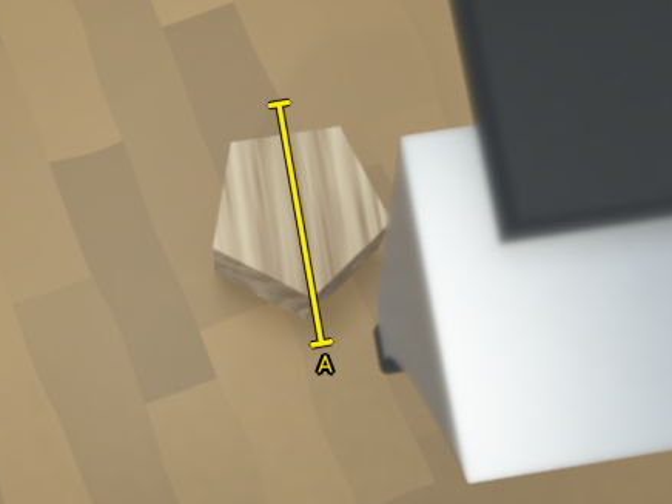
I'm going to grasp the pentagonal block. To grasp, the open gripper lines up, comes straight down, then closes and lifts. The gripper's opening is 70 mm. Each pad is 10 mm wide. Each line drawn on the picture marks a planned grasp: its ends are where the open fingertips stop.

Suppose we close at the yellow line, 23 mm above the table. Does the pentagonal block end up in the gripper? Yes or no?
Yes
